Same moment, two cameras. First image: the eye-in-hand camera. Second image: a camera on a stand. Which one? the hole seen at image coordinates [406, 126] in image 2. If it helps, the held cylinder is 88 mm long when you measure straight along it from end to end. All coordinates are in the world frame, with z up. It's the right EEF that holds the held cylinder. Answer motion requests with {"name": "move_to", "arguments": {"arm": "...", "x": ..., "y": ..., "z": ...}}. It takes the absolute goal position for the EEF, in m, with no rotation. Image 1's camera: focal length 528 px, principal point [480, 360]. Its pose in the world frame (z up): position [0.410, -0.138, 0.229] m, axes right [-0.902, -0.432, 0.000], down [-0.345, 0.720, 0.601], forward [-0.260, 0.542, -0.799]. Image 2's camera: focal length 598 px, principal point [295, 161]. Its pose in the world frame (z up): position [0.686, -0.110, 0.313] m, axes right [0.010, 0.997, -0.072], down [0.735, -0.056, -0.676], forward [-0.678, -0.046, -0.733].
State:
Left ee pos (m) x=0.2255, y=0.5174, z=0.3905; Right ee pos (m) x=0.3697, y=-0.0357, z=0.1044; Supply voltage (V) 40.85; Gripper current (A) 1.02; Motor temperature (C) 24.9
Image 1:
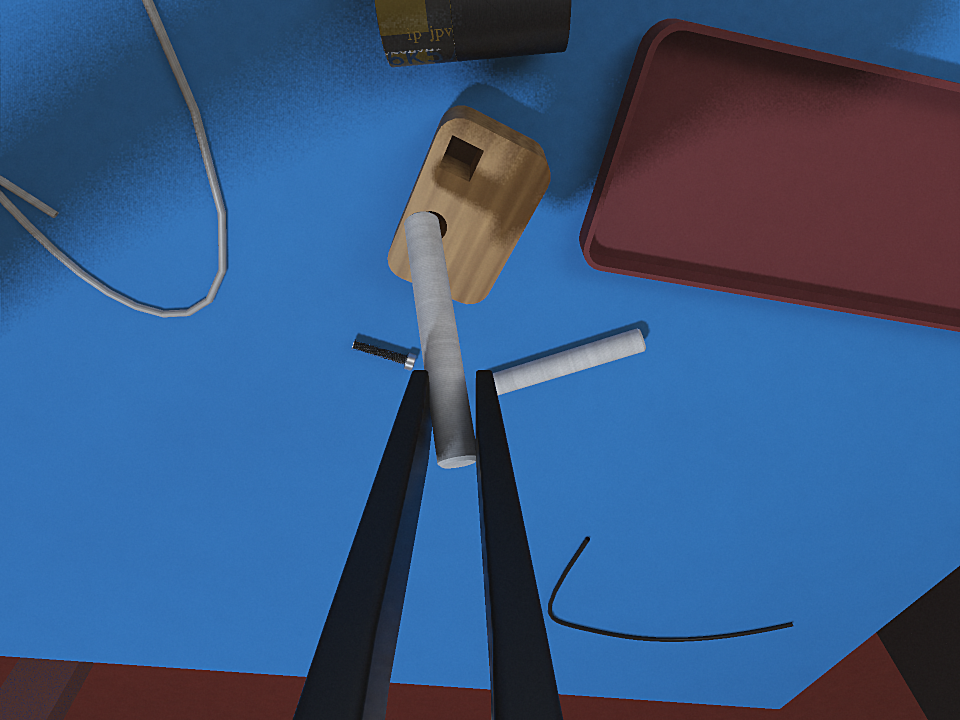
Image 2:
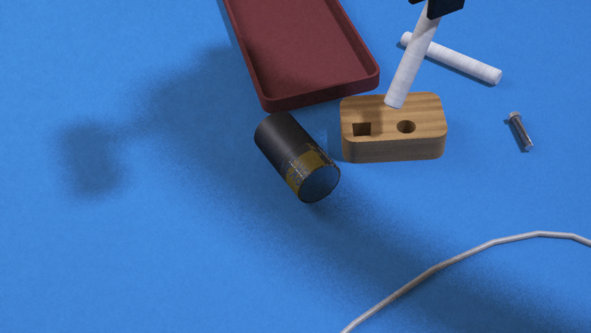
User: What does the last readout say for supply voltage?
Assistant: 40.85 V

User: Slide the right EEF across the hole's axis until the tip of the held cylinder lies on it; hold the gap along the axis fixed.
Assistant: {"name": "move_to", "arguments": {"arm": "right", "x": 0.3632, "y": -0.0240, "z": 0.1044}}
